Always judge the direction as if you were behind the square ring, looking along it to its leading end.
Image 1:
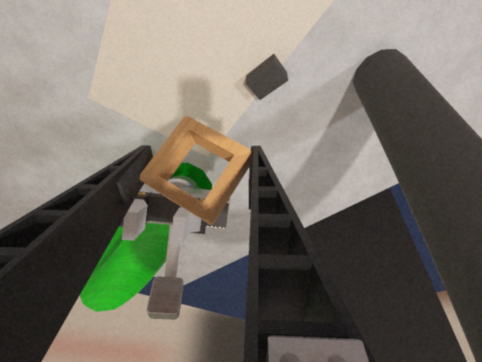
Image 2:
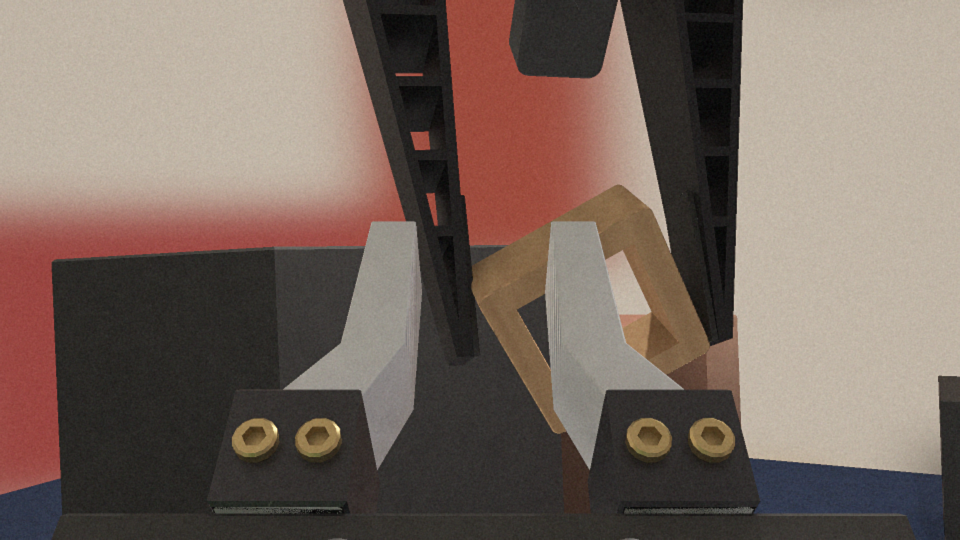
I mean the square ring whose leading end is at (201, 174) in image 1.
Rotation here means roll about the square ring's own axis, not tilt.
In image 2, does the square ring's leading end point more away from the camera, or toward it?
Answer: Toward

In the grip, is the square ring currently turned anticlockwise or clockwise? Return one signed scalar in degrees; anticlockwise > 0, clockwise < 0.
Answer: -30
